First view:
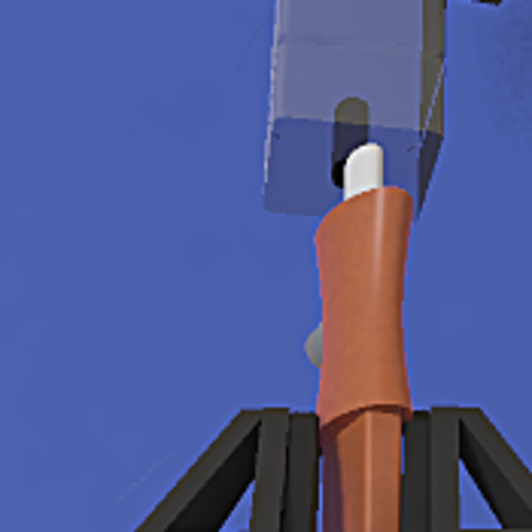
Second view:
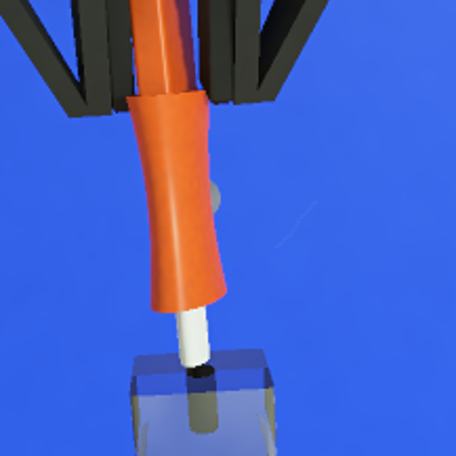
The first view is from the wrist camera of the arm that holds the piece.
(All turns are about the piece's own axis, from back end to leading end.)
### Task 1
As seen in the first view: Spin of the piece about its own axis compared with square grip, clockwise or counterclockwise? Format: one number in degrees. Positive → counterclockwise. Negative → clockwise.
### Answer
-25.1
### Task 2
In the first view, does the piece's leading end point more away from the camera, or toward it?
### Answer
Away
